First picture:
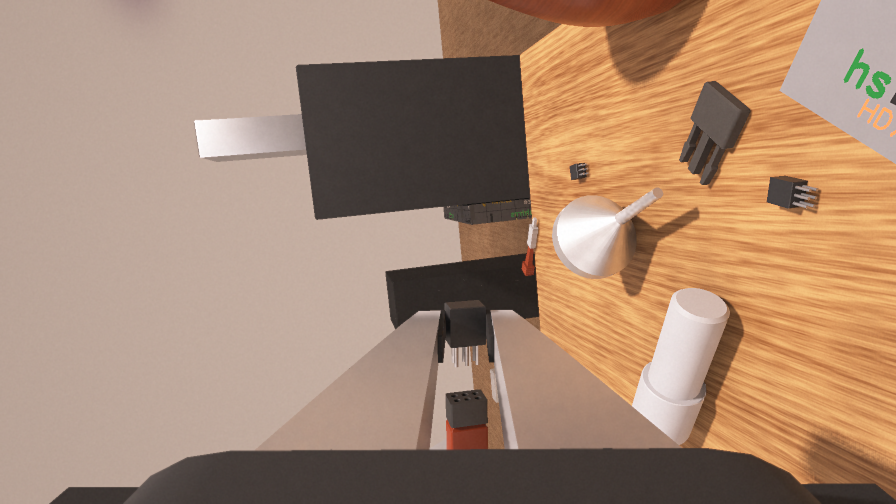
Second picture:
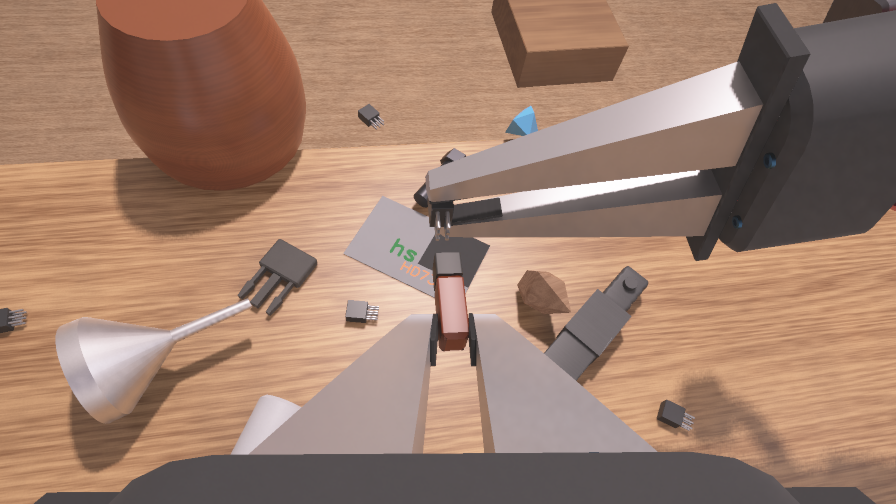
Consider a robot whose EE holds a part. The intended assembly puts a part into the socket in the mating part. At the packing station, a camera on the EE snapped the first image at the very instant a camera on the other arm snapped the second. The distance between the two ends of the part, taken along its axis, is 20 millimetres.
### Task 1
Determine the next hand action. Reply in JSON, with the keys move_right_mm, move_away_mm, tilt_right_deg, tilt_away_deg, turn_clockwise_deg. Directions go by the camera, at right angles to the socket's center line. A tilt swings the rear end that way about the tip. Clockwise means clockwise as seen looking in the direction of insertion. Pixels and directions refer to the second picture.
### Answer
{"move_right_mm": 0.0, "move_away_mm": 0.0, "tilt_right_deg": 0, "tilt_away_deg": 0, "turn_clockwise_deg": 0}

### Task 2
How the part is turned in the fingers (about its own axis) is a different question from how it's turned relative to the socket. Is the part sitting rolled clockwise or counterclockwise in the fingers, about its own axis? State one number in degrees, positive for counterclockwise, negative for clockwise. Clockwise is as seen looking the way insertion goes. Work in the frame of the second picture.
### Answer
14
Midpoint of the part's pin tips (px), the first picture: [465, 363]
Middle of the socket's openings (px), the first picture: [466, 396]
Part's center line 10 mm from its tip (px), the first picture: [465, 333]
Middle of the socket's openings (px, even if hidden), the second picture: [446, 262]
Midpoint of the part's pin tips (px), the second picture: [443, 234]
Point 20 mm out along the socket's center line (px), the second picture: [441, 214]
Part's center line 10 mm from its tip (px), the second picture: [441, 211]
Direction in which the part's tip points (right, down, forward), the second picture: [0.09, 0.84, -0.53]
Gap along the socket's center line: 12 mm
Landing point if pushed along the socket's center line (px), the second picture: [445, 262]
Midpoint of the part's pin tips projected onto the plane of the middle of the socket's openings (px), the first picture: [466, 396]

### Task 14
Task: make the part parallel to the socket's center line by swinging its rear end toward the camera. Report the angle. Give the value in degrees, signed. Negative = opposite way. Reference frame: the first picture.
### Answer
0
